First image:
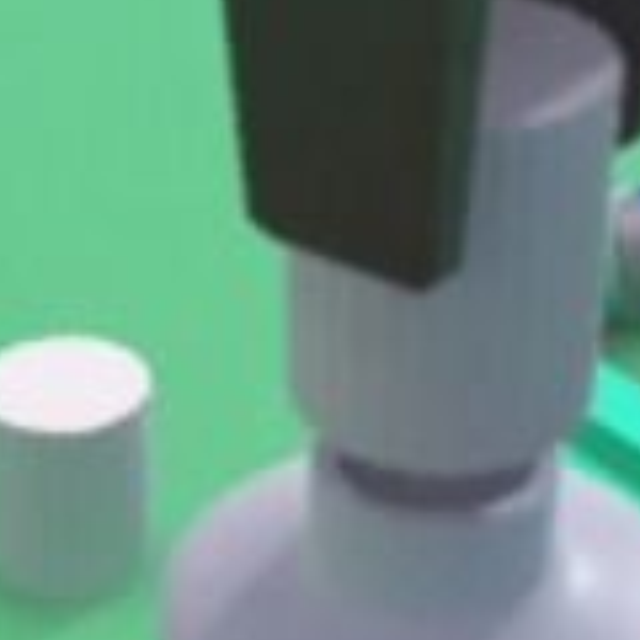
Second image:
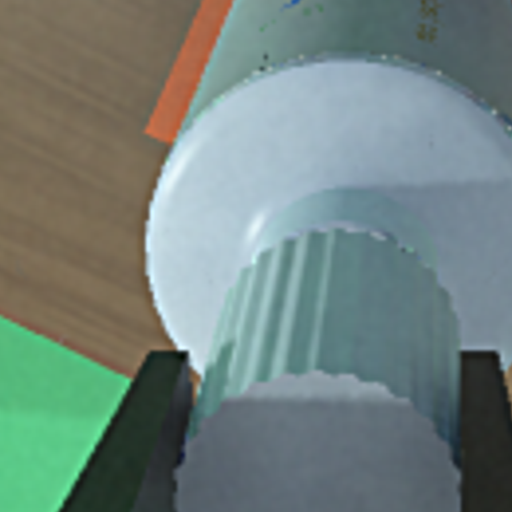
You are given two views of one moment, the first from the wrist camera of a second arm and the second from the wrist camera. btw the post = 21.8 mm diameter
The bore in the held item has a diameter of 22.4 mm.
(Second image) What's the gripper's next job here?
It's lined up and straight, so slide it straight on.

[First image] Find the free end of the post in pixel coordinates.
(435, 451)

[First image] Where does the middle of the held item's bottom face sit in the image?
(440, 386)

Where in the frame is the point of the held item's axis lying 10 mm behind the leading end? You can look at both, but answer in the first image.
(444, 284)

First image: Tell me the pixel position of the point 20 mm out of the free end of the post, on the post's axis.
(443, 248)

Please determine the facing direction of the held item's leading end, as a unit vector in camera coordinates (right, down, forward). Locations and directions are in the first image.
[0.00, 0.84, 0.54]

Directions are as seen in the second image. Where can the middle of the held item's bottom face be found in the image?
(338, 341)

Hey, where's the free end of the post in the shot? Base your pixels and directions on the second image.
(341, 314)

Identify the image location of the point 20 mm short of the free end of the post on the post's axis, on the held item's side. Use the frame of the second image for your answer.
(330, 406)

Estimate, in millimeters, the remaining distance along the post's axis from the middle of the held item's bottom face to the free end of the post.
6.7 mm

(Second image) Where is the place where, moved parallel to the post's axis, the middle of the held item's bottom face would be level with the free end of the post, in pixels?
(341, 312)

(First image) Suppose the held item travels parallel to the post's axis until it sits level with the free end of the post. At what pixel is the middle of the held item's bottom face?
(437, 452)
